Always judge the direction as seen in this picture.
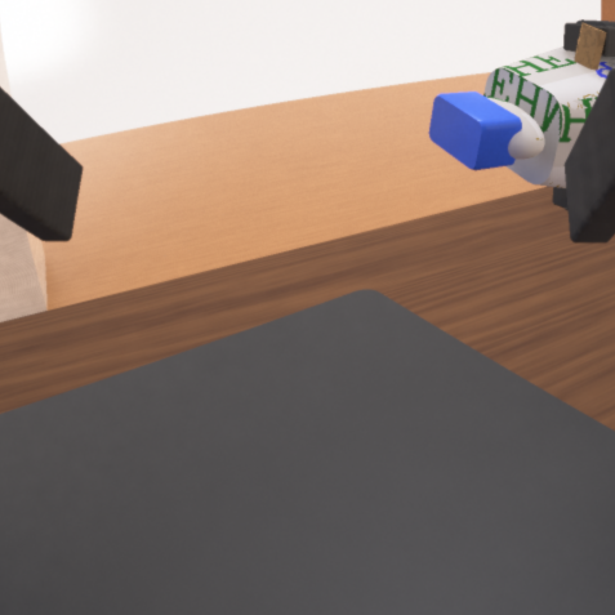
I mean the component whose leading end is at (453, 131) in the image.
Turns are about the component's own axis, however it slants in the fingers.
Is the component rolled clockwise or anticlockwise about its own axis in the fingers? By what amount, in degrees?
12 deg clockwise
